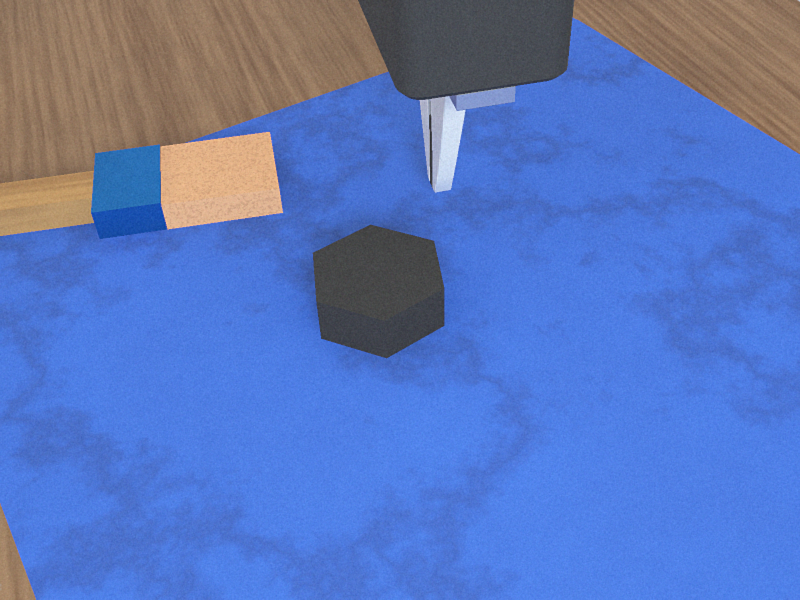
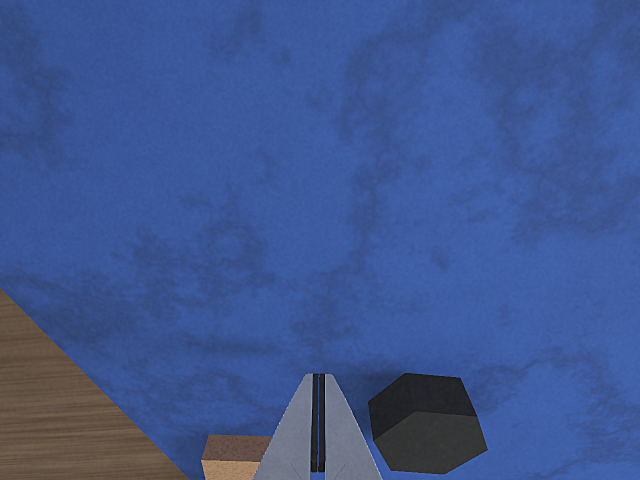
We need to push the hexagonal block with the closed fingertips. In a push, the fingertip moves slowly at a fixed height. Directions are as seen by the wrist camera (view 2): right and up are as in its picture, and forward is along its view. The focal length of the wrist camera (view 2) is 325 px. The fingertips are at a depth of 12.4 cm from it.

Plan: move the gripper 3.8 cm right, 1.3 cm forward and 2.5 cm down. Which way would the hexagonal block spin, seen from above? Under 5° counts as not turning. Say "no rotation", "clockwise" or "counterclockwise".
no rotation

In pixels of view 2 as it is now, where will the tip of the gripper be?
(409, 424)

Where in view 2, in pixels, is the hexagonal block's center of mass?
(425, 424)

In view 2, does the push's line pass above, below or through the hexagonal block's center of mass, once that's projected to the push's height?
Through it
